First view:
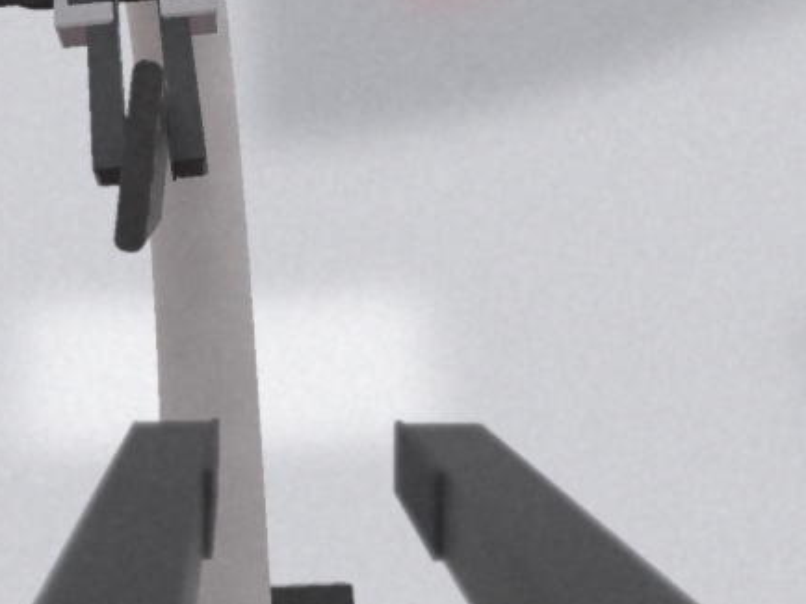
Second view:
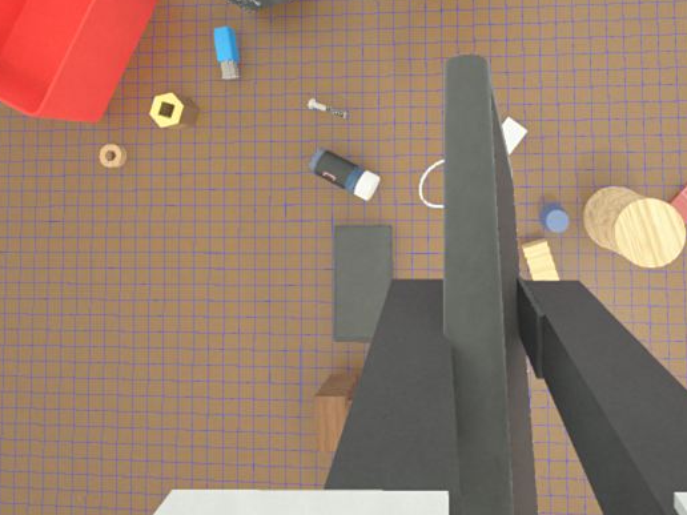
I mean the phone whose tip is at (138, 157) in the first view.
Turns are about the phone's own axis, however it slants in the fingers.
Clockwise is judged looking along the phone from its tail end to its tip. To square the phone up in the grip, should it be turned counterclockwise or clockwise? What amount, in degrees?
clockwise, 13°
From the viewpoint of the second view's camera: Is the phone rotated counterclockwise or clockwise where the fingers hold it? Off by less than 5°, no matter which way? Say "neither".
counterclockwise
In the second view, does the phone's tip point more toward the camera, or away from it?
away
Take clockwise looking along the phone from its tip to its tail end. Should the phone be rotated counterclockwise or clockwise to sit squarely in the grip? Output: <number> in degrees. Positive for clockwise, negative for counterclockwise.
-13
